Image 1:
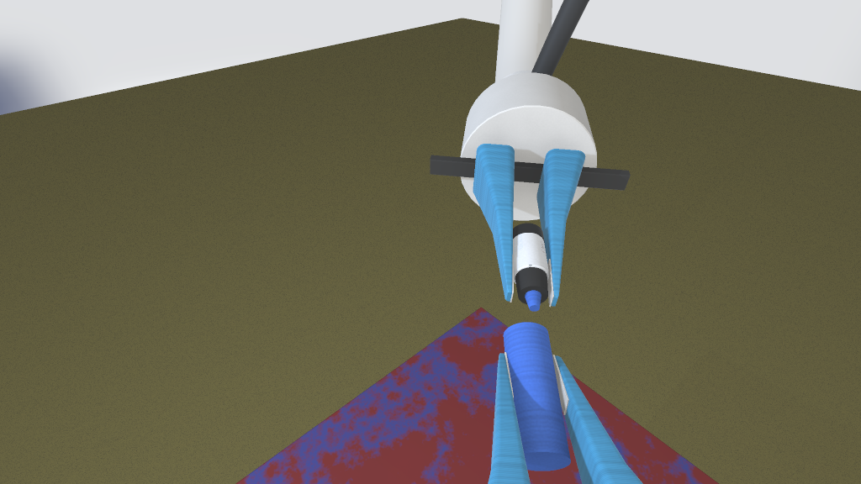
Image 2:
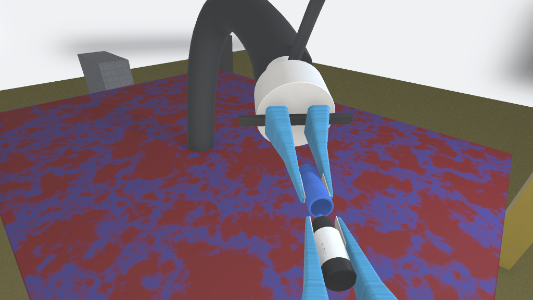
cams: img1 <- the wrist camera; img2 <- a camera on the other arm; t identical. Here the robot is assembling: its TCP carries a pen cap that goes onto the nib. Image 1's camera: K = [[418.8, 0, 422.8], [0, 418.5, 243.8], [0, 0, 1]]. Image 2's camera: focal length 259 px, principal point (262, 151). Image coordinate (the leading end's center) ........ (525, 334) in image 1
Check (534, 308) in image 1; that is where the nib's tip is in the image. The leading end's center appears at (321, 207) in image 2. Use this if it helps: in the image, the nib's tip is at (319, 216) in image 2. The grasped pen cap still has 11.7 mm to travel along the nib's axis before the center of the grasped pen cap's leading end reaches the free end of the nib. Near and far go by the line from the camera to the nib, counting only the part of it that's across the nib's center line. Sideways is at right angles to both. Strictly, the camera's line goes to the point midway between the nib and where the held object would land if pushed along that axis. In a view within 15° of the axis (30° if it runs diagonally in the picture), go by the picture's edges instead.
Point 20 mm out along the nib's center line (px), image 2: (313, 197)
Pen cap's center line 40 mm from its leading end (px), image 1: (538, 435)
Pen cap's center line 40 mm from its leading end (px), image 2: (308, 178)
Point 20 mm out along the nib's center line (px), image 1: (539, 349)

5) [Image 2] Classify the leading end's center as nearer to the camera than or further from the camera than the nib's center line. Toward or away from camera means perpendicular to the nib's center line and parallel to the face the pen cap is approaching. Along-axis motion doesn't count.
Further

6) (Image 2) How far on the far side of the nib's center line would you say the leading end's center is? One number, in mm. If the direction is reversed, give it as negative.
+3.9

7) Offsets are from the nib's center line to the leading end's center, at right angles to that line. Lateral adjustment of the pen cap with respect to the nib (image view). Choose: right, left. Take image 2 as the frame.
Left

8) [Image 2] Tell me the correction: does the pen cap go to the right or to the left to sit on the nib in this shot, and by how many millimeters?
To the left, 3.0 millimeters

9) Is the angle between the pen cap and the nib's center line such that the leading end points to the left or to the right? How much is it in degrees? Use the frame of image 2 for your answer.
Right, 3°
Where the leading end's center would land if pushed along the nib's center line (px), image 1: (523, 311)
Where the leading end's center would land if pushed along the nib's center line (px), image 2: (325, 219)
